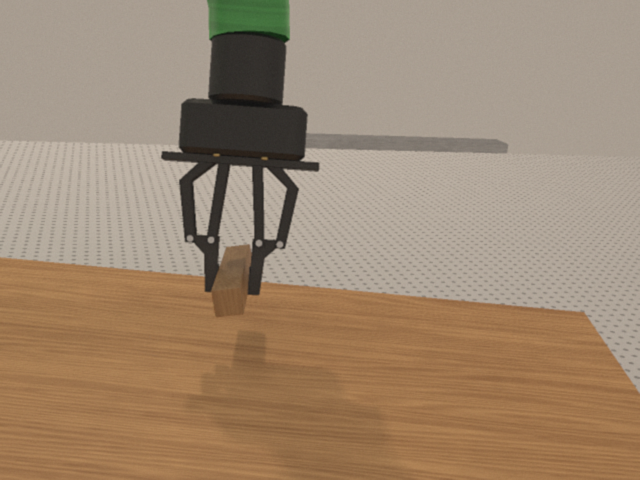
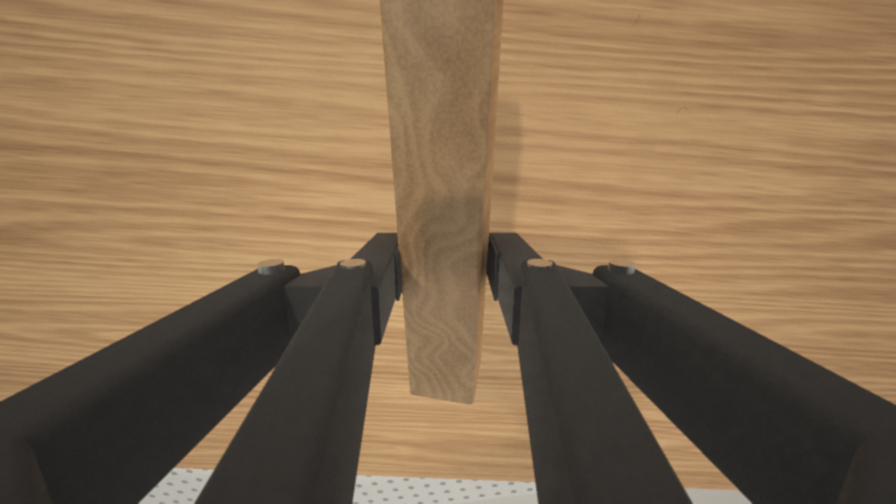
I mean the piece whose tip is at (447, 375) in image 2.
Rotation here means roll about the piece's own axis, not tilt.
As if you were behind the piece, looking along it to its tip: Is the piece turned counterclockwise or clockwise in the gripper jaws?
Clockwise
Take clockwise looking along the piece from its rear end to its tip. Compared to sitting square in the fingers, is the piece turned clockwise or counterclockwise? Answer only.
Clockwise
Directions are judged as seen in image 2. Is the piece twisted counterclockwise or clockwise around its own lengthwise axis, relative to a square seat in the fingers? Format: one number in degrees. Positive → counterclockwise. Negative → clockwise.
-11
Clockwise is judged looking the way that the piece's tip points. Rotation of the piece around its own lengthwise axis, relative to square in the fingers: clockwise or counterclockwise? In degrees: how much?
11° clockwise
